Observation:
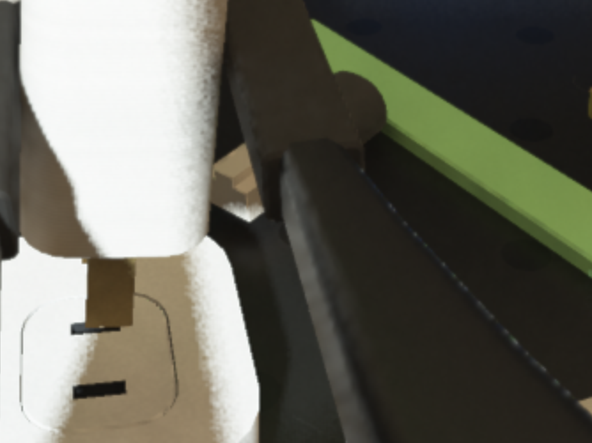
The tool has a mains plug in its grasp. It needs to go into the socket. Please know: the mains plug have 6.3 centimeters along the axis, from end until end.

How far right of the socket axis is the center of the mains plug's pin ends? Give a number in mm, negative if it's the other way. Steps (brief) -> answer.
Tip at [105, 292], socket at [97, 357]
Gap along the axis ≈ 12.7 mm
Pushed straight in, it lands at [110, 363]
Its miss has a component of 12.6 px right
Scale that way ≈ 6.99 px/mm
Offset = 12.6 / 6.99 = 1.8 mm
=> 1.8
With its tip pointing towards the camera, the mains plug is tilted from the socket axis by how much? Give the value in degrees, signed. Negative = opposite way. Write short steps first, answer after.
If it were straight, the mains plug would be seen about 51° from end-on
It's seen about 49° from end-on
Its back end leans 51 - 49 = 2° closer to the camera, so its tip points farther from the camera
=> -2
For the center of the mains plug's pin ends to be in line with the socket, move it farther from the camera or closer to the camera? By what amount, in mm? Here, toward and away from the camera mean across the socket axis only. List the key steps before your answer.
Tip at [105, 292], socket at [97, 357]
Gap along the axis ≈ 12.7 mm
Pushed straight in, it lands at [110, 363]
Its miss has a component of 7.7 px closer to the camera
Scale that way ≈ 4.99 px/mm
Offset = 7.7 / 4.99 = 1.5 mm
=> Farther, 1.5 mm
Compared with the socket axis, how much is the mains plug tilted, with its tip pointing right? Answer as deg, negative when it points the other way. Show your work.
Tip at [105, 292]
30 mm back along its center line: [113, 109]
If it were straight, that would be at [94, 105]
The difference has a component of 19.0 px right
At about 7.76 px/mm, that's 19.0 / 7.76 = 2.4 mm
Its back end leans asin(2.4 / 30) = 5° that way, so its tip points left
=> -5
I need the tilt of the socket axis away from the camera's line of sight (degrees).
48°
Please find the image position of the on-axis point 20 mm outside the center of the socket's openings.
[89, 243]
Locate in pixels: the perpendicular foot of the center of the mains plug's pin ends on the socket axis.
[92, 286]
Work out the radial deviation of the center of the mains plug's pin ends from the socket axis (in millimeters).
2.4 mm
